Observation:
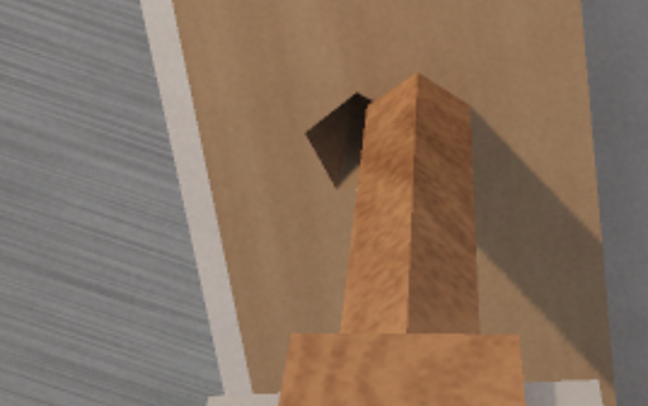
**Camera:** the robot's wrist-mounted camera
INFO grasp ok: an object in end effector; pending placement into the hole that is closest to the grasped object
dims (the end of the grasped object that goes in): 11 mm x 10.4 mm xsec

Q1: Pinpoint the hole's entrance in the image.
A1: [365, 145]
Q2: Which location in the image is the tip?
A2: [418, 120]
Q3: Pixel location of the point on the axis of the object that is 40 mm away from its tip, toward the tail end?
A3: [408, 402]
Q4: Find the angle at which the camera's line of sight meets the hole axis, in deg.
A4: 35.3°
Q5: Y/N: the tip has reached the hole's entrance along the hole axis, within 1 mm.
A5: yes
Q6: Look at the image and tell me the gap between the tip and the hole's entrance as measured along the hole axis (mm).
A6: 0.4 mm
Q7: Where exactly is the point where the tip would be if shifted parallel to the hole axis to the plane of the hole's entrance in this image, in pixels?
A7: [419, 118]
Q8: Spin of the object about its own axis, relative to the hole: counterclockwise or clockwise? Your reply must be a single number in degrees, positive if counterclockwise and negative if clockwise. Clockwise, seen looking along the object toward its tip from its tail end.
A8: -5.4
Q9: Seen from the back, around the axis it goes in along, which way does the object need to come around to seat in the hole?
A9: Counterclockwise
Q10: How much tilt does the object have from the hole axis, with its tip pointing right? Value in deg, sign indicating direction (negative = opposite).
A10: -2.0
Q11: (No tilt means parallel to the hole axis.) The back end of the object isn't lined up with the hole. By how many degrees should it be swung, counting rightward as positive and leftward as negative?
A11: -2.0°
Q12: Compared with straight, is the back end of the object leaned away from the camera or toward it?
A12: Toward the camera
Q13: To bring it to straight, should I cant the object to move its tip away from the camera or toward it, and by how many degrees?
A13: Tip toward the camera, 3.4°
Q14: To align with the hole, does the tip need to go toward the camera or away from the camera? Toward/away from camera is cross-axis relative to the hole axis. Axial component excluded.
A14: away
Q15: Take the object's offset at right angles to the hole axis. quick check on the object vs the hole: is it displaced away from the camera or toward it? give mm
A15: toward the camera, 4.5 mm
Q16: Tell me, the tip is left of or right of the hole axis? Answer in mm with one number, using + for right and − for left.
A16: 5.4
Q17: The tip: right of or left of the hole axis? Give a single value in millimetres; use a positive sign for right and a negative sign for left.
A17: 5.4
